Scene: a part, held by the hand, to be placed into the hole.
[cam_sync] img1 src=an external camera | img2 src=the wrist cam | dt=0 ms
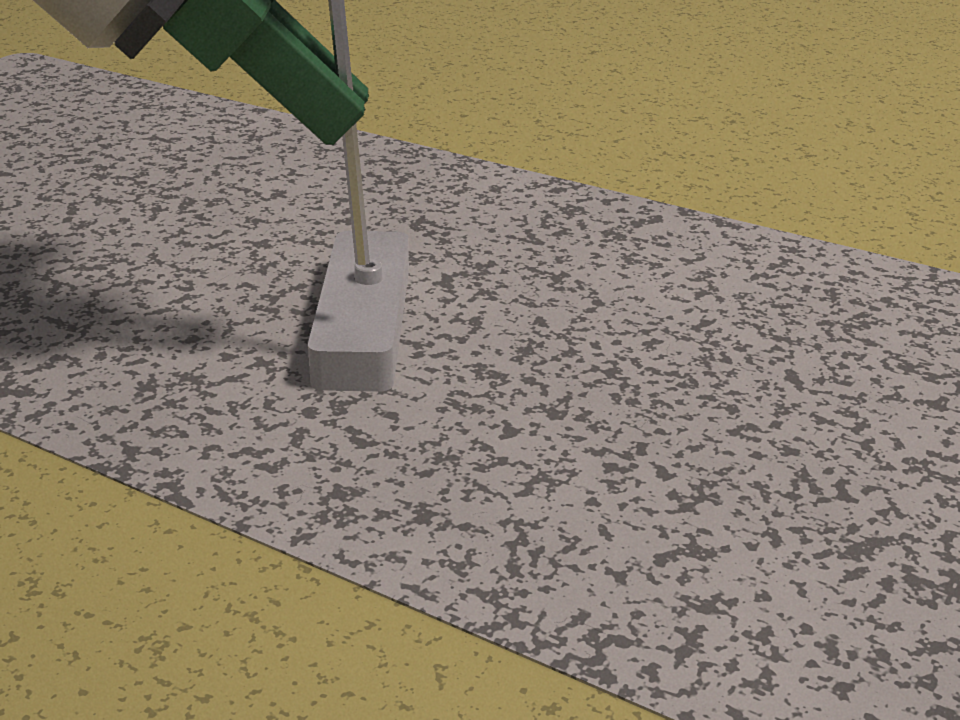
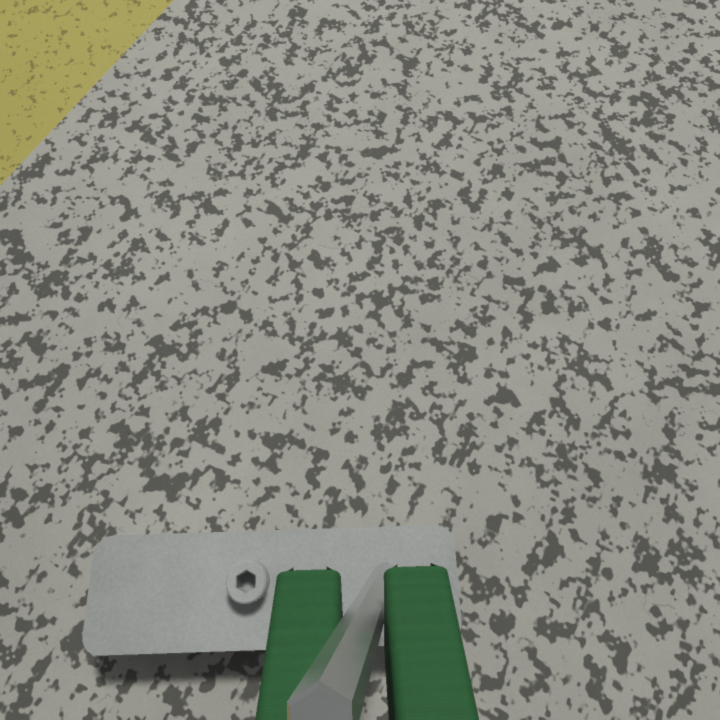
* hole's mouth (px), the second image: [245, 582]
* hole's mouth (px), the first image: [368, 264]
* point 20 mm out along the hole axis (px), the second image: [225, 586]
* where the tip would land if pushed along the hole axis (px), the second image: [382, 570]
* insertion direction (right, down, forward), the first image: [-0.02, 0.86, 0.50]
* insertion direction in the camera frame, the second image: [0.00, 0.34, 0.94]
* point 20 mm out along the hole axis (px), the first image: [366, 211]
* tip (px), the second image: [385, 572]
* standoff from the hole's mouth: 0.016 m
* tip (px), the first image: [362, 263]
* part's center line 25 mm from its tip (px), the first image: [355, 188]
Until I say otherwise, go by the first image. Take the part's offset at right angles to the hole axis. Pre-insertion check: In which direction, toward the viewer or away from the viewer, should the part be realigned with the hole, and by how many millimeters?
Away from the viewer, 33 mm
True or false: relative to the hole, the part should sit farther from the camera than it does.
True
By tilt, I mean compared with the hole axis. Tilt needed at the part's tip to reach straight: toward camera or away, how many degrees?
Away, 5.8°
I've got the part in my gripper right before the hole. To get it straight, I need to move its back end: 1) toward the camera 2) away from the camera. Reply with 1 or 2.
1
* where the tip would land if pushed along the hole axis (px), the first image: [364, 308]
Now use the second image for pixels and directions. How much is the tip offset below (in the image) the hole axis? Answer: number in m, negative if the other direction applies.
-0.003
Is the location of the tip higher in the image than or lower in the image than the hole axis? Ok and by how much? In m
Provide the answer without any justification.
0.003 m higher
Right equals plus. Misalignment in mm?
33 mm
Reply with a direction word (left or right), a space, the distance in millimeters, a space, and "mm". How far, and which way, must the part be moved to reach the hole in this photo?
left 33 mm
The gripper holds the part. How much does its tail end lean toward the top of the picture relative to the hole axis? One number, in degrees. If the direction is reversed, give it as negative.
-4.4
